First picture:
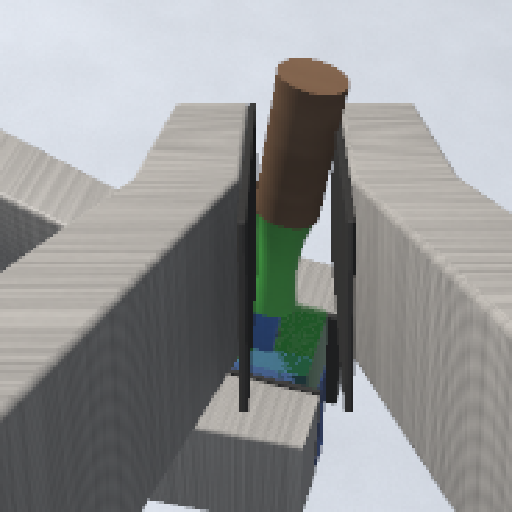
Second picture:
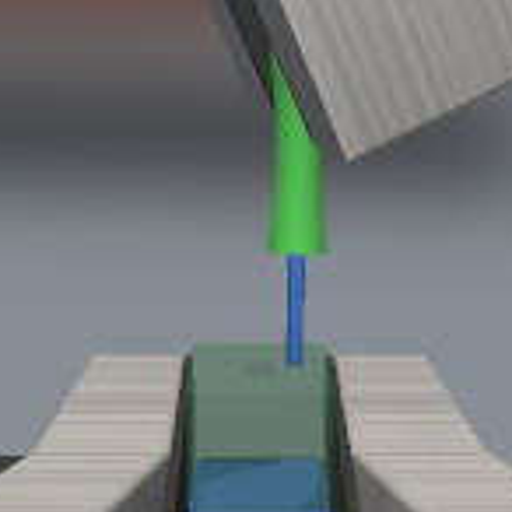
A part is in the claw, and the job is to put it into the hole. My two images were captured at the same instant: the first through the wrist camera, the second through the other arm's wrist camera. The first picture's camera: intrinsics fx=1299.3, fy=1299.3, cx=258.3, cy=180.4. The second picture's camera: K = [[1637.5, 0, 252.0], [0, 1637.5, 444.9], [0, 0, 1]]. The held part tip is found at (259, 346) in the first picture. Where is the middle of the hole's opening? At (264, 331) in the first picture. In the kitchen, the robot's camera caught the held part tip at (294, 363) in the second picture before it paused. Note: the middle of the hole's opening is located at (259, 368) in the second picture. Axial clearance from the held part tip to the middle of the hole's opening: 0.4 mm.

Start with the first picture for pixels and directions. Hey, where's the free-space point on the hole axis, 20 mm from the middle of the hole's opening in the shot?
(263, 226)
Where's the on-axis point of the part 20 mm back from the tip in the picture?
(278, 248)
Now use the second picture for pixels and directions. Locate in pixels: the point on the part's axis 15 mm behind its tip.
(298, 191)
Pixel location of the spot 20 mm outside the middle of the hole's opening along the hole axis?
(260, 140)
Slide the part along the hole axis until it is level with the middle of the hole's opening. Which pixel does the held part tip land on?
(294, 368)
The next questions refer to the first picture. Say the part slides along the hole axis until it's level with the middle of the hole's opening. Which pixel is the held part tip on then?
(259, 348)
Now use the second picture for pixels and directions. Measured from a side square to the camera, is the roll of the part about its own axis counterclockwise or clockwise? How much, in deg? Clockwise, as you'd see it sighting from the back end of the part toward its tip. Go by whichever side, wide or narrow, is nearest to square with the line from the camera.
Unclear from this view: probably between 26° clockwise and 10° counterclockwise. A closer look or another angle would help.
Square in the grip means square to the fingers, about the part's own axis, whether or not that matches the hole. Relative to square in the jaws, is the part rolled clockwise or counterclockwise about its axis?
Clockwise
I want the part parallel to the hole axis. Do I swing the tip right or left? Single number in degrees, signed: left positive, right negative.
-1
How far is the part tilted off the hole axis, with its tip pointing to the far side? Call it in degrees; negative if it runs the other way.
-8
